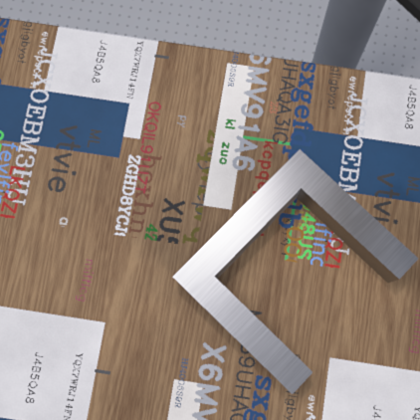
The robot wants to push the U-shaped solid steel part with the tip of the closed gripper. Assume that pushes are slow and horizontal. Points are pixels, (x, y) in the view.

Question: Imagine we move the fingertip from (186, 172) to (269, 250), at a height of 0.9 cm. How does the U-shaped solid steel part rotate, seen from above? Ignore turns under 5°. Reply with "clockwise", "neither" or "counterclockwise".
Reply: neither
